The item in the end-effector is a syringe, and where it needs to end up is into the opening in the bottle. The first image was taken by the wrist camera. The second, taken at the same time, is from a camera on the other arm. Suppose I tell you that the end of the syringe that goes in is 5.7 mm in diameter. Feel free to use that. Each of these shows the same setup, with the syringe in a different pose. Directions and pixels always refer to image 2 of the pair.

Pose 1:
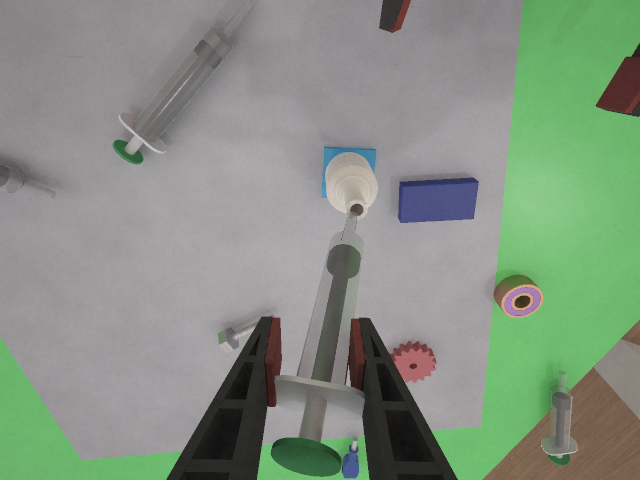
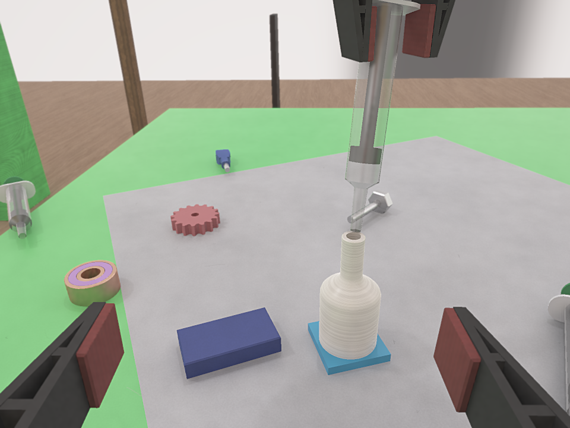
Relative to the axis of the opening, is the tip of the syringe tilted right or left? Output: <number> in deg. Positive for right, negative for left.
-4
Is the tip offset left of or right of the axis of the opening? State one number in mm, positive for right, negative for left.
0.7
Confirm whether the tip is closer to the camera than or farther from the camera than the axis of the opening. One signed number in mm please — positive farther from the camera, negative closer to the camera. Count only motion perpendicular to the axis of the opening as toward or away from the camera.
3.0

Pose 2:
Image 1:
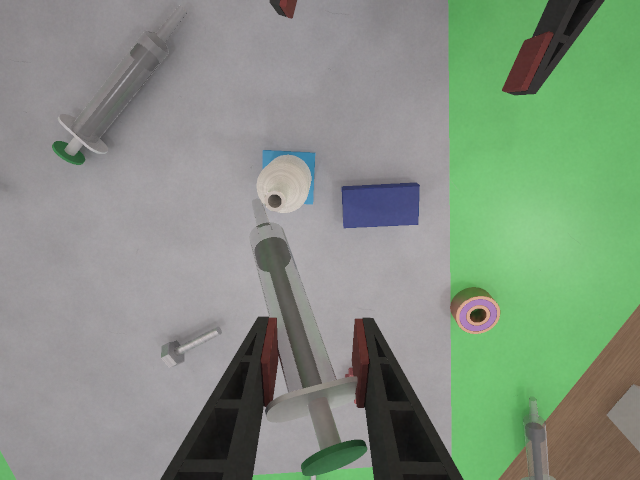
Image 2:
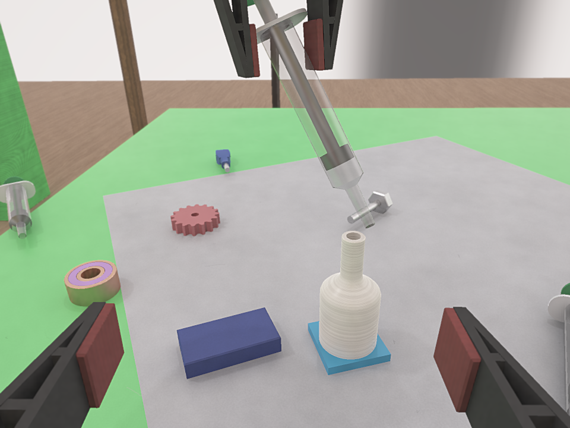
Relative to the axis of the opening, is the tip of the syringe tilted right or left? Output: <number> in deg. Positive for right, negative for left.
29
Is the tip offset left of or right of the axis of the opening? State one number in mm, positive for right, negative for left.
6.5
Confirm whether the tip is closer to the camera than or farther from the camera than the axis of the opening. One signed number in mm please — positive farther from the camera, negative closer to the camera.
3.4
